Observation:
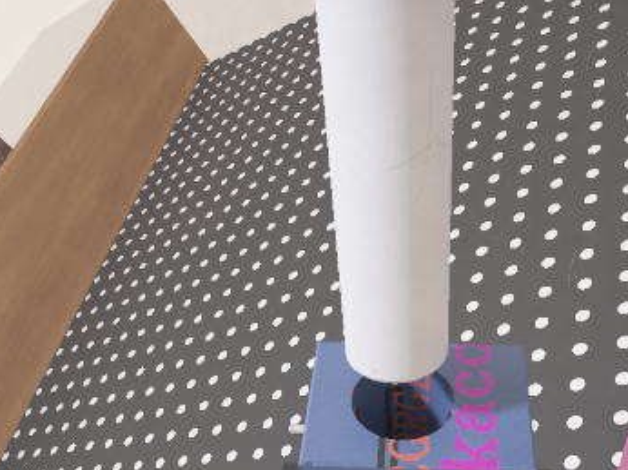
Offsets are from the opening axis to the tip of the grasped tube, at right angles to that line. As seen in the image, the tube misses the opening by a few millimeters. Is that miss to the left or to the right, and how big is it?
To the left, 1 mm
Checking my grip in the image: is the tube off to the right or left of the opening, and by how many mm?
Left, 1 mm
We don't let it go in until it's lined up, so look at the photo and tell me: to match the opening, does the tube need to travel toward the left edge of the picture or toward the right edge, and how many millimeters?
Toward the right edge, 1 mm
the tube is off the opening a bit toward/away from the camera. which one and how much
away, 1 mm
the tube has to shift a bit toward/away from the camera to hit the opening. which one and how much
toward, 1 mm
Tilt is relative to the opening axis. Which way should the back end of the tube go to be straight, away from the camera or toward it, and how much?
Toward the camera, 10 degrees.
